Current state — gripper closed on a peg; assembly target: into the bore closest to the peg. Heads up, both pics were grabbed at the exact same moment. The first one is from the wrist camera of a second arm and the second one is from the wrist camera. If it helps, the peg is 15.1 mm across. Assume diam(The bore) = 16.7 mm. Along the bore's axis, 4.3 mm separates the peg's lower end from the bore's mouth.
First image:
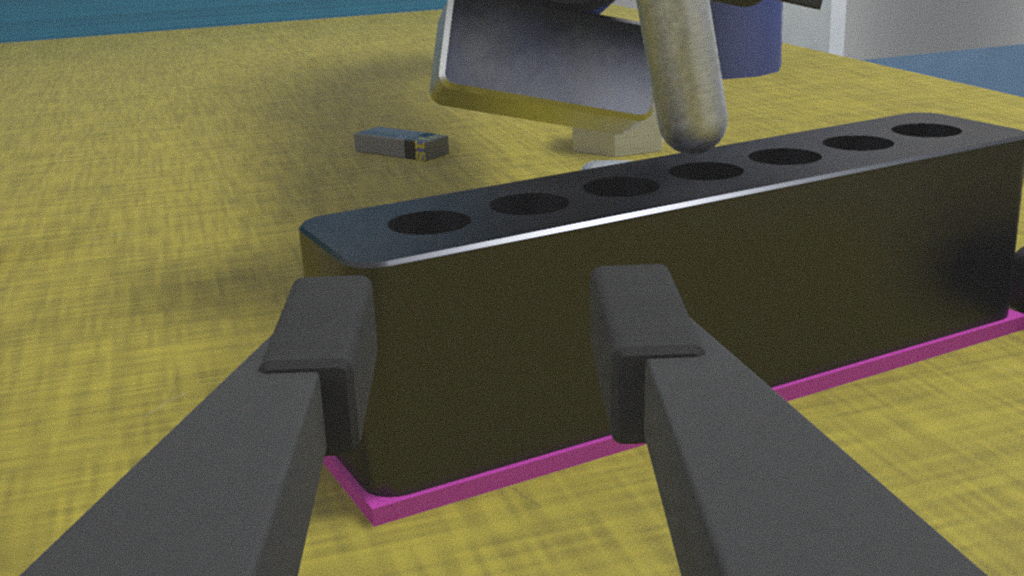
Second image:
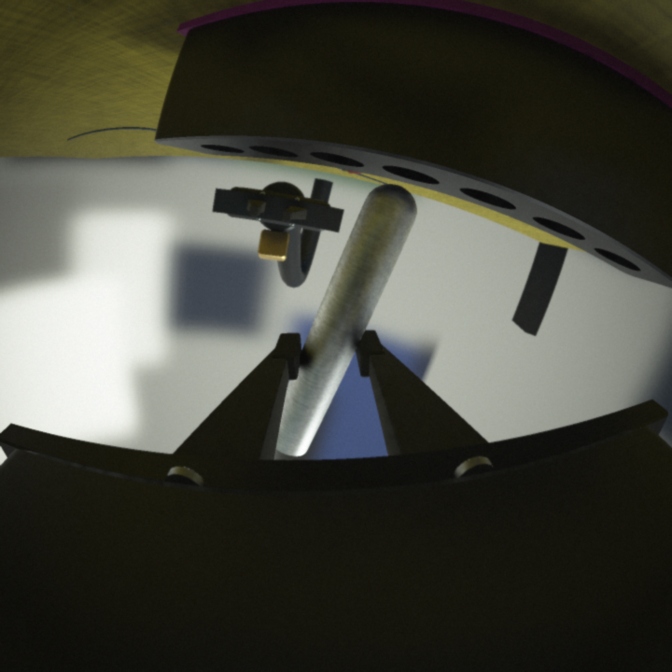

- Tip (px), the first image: (698, 152)
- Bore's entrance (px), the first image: (706, 170)
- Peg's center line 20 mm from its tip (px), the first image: (683, 63)
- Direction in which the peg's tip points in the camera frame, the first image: [0.21, 0.93, 0.29]
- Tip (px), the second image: (400, 187)
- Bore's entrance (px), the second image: (410, 175)
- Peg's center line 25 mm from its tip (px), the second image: (365, 265)
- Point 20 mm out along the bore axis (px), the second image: (393, 240)
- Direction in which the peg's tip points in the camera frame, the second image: [0.38, -0.87, -0.31]
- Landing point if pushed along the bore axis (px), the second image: (404, 173)
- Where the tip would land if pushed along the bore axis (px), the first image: (698, 171)

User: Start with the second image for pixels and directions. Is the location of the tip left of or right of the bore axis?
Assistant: Left

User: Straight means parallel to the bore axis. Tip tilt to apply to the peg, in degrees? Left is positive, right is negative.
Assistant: +8°

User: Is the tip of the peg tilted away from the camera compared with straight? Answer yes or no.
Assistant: yes

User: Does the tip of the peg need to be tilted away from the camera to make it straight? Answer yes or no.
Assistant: no
